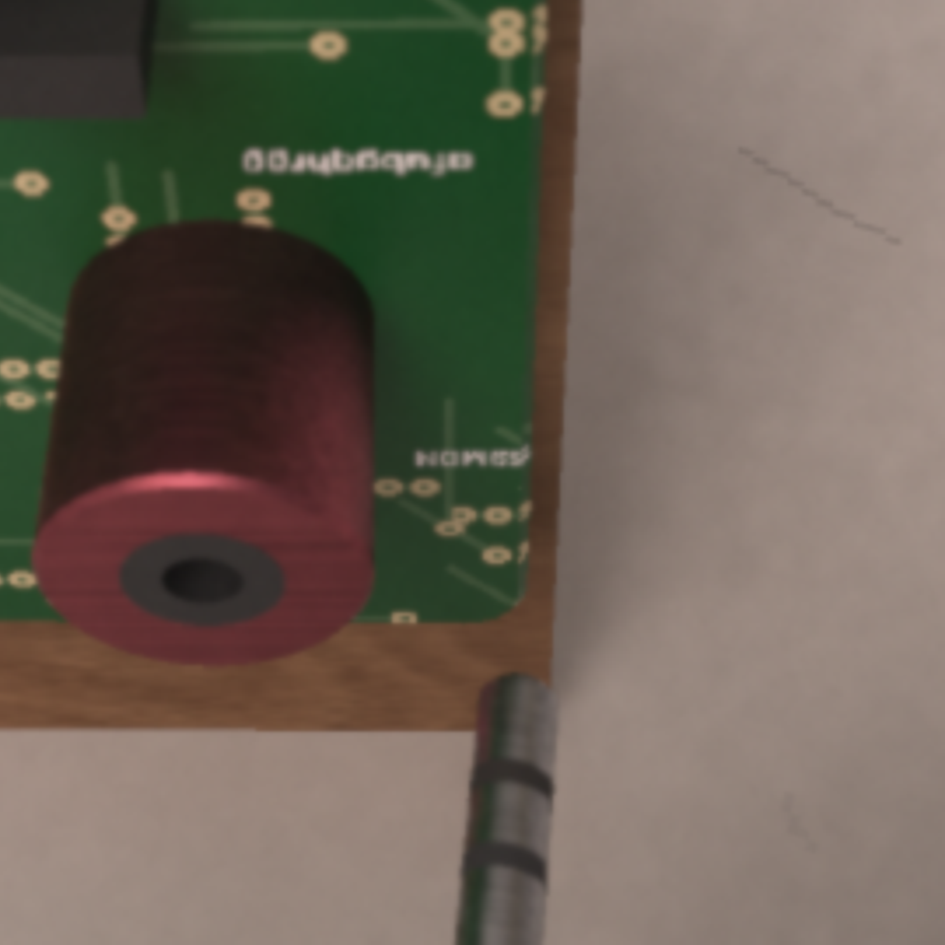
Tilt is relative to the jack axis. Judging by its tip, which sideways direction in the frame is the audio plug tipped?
Right
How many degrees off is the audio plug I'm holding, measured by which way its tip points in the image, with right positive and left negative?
7°
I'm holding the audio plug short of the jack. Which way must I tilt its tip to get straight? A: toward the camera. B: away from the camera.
A
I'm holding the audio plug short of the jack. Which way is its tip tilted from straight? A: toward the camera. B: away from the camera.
B
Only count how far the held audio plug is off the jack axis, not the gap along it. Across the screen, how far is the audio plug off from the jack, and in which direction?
14.6 mm to the right
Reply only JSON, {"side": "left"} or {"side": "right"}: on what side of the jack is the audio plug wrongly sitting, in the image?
{"side": "right"}
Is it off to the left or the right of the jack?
right
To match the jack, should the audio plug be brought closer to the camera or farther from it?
Farther
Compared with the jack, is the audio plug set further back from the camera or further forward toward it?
Further forward
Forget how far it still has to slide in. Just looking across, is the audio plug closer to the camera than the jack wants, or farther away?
closer
